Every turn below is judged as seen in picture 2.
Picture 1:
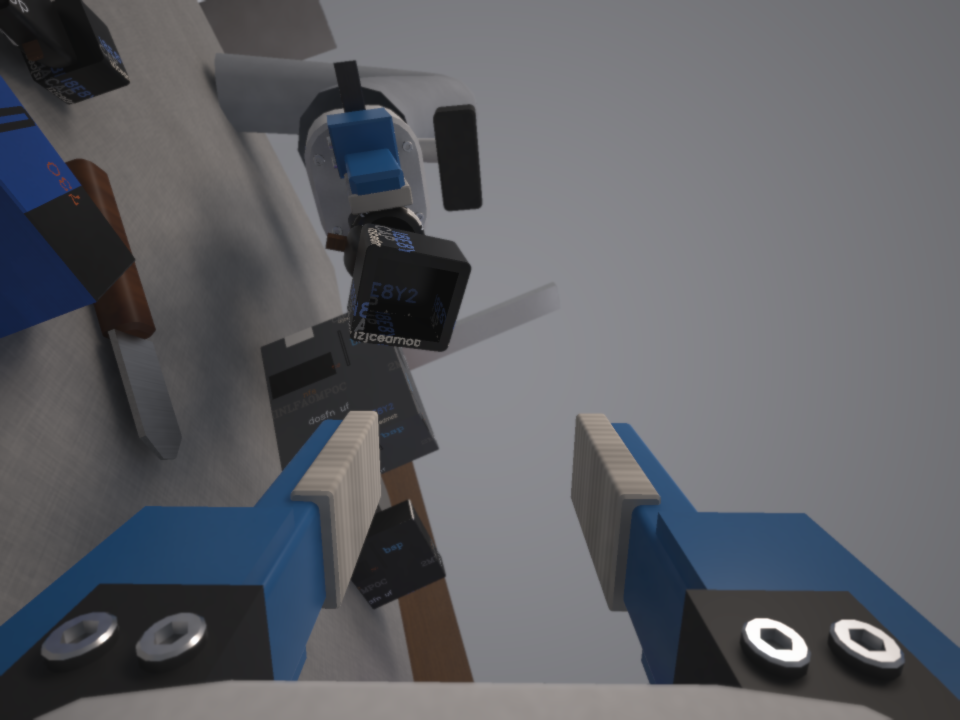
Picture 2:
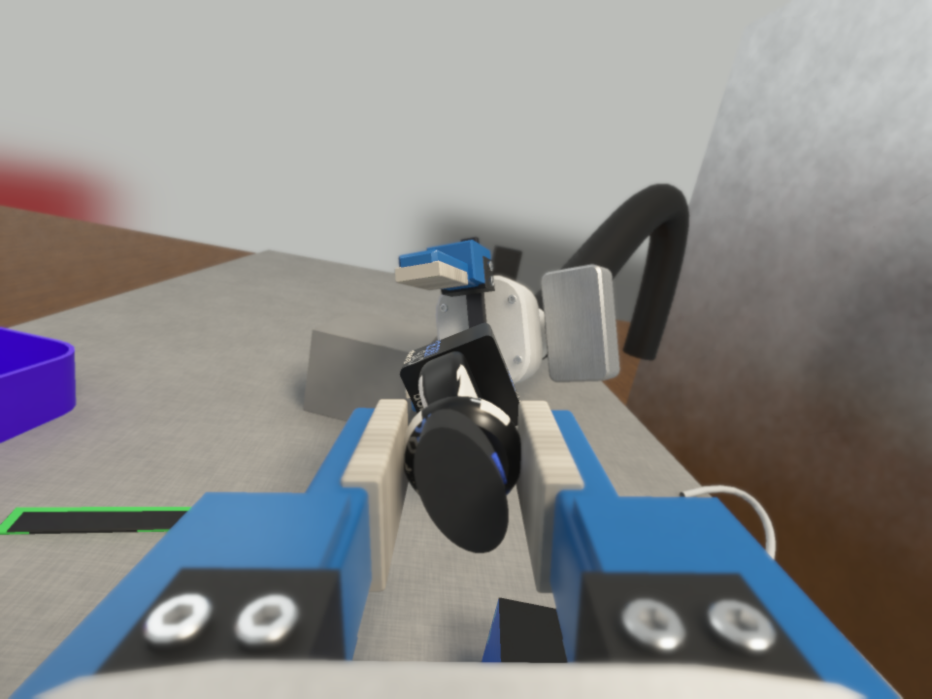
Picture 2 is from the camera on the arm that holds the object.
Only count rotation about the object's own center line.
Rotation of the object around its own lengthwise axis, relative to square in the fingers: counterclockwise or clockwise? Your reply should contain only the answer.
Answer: Counterclockwise
